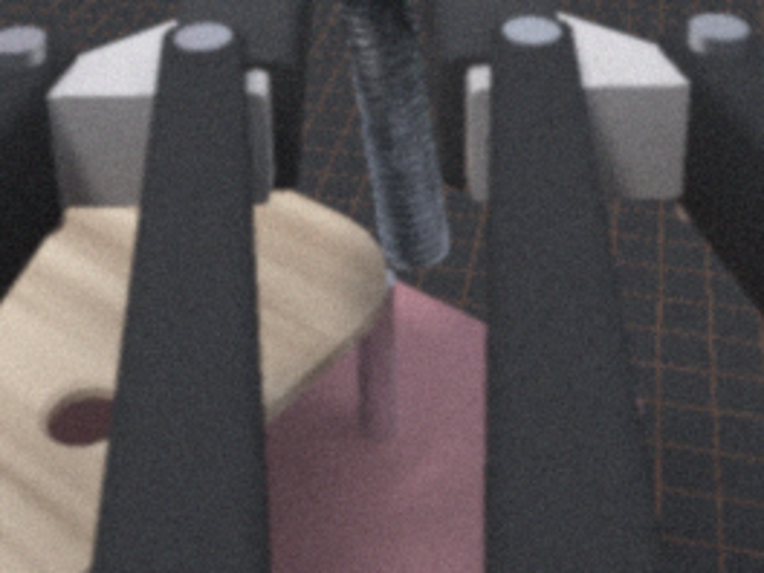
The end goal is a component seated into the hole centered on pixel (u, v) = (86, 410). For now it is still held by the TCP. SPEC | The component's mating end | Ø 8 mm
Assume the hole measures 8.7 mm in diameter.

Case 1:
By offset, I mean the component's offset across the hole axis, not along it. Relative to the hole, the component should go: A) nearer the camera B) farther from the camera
A
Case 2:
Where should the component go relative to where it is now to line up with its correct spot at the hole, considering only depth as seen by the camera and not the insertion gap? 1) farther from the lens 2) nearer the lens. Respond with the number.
2
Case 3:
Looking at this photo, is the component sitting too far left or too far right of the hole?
It's sitting too far right.
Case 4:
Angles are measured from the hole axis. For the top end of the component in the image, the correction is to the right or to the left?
right
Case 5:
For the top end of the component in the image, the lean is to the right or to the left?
left
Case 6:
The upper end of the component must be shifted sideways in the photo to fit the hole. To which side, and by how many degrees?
Right, 8°
